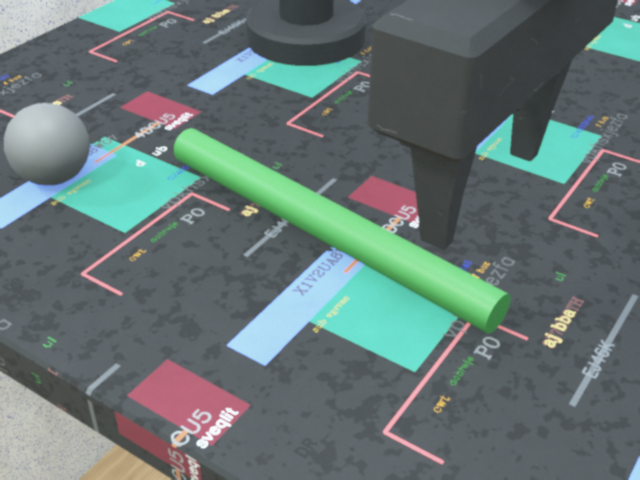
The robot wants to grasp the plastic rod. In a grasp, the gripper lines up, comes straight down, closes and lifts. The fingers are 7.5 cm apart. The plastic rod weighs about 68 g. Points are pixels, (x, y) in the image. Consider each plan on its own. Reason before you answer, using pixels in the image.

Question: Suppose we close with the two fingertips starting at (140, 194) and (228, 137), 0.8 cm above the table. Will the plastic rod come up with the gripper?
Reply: Way in: clear.
The fingers overlap it by 1.3 cm from their tips.
Width at the pads: 2.1 cm
Once gripped, the pads press on it head-on.
Weight: about 68 g
Center of mass: (323, 219), 9.8 cm horizontally from the middle of where it's gripped
The pads can hold that.
Answer: Yes.

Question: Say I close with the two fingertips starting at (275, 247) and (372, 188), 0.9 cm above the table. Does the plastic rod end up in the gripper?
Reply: Way in: clear.
The fingers overlap it by 1.2 cm from their tips.
Width at the pads: 2.1 cm
Once gripped, the pads press on it head-on.
Weight: about 68 g
Center of mass: (323, 219), 0.2 cm horizontally from the middle of where it's gripped
The pads can hold that.
Answer: Yes

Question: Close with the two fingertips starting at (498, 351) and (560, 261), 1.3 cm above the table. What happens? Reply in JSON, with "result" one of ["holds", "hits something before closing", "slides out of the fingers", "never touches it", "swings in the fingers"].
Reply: Way in: clear.
Between the pads: nothing. They close 0.4 cm to the side of it.
Answer: {"result": "never touches it"}

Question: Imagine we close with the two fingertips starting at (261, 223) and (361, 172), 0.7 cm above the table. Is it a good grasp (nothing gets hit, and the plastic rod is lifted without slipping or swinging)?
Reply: Way in: clear.
The fingers overlap it by 1.4 cm from their tips.
Width at the pads: 2.0 cm
Once gripped, the pads press on it head-on.
Weight: about 68 g
Center of mass: (323, 219), 2.3 cm horizontally from the middle of where it's gripped
The pads can hold that.
Answer: Yes.

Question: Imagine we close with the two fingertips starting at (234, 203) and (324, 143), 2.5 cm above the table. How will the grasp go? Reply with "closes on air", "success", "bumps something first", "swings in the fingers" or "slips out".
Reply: Way in: clear.
Between the pads: nothing. They close 0.4 cm short of it.
Answer: closes on air
